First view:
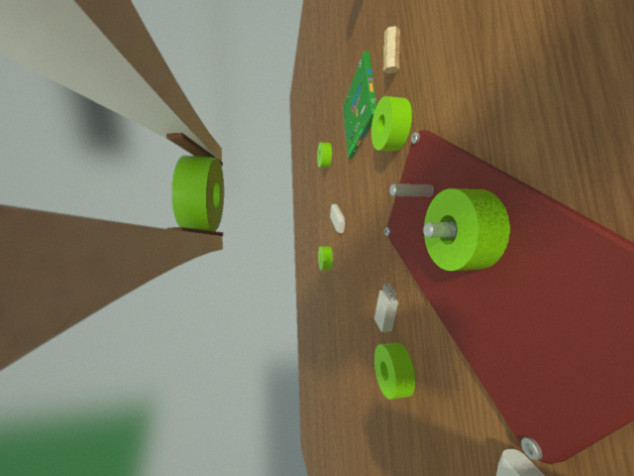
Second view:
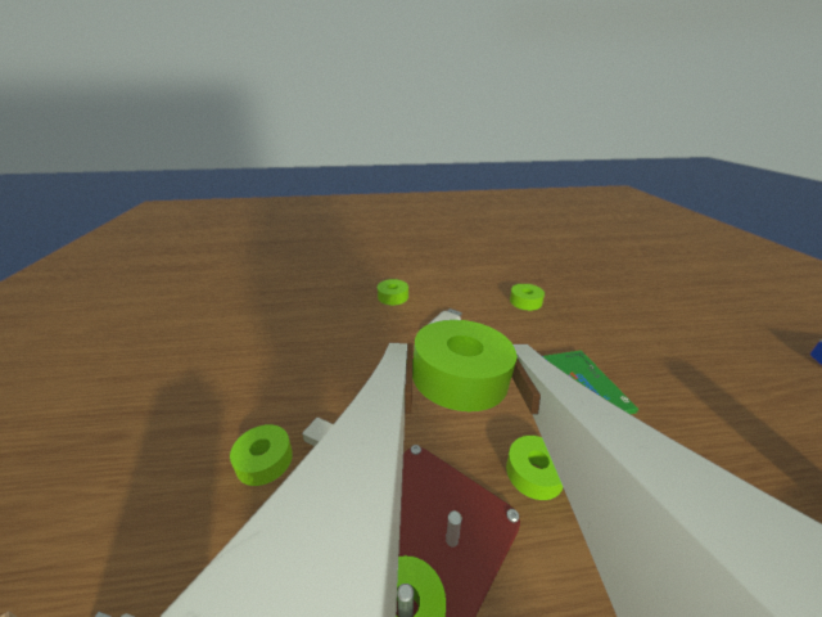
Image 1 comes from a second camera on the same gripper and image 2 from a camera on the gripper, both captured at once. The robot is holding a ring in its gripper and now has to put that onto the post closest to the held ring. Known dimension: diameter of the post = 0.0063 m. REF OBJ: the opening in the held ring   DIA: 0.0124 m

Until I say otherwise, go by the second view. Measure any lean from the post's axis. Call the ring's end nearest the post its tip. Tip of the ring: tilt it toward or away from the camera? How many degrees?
Away, 4°
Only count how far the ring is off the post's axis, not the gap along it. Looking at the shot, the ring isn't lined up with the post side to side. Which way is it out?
Left
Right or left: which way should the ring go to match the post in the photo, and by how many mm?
Right, 4 mm
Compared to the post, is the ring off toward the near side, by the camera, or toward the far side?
Toward the far side, 2 mm.
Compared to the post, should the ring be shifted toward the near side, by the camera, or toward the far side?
Toward the near side, 2 mm.
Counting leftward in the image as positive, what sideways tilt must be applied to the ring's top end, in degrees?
3°
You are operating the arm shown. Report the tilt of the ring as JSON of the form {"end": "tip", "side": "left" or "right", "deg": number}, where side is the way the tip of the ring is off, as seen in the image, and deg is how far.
{"end": "tip", "side": "left", "deg": 3}
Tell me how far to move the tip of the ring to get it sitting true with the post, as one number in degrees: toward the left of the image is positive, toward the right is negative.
-3°
